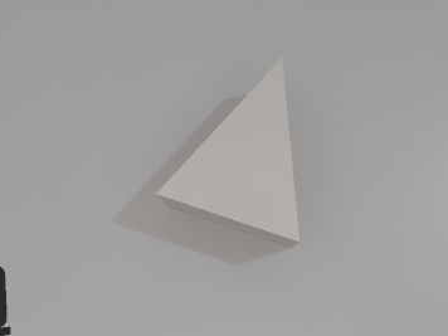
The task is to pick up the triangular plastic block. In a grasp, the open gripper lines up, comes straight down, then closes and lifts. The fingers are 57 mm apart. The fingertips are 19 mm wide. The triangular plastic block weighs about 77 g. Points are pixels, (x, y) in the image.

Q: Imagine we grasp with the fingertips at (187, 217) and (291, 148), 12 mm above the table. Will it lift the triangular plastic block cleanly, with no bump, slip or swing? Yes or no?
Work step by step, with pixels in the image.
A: Way in: a finger hits the triangular plastic block at (287, 112).
Answer: No
